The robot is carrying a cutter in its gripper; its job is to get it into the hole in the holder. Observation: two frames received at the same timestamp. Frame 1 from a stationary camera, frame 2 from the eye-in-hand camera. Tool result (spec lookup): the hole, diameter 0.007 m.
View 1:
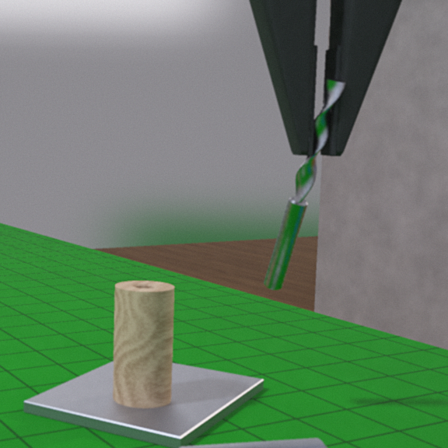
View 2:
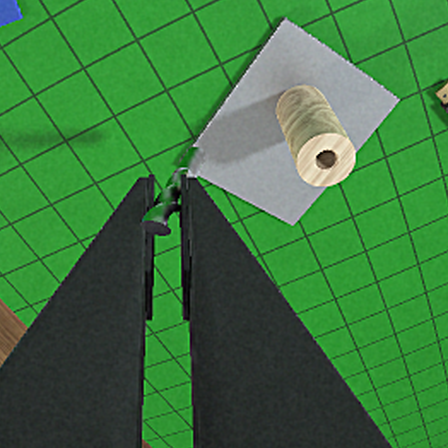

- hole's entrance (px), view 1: (144, 286)
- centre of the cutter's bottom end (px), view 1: (272, 286)
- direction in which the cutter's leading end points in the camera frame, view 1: [-0.16, 0.89, 0.43]
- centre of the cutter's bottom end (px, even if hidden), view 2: (195, 155)
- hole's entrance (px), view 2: (326, 160)
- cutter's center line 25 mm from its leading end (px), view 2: (185, 174)
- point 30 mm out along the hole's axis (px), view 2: (352, 216)
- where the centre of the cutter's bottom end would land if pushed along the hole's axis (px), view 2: (195, 154)
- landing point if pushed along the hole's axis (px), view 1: (272, 289)

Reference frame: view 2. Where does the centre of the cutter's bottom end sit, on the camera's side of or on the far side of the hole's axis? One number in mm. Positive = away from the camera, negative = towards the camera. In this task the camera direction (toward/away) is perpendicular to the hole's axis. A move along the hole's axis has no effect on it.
-15.1

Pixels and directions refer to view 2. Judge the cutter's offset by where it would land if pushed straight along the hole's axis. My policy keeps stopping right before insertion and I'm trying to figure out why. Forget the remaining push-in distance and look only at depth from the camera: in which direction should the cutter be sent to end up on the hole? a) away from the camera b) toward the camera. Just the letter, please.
a

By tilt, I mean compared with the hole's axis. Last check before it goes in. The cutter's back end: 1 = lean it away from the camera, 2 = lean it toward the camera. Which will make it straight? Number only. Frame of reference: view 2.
1

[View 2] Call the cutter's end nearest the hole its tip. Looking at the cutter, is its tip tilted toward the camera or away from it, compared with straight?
away

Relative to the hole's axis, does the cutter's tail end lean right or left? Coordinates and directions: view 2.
left

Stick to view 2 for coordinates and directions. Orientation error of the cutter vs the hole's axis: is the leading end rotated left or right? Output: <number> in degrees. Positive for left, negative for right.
-3

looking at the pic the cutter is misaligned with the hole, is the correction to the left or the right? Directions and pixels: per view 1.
to the left

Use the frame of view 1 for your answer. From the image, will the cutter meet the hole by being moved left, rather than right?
Yes
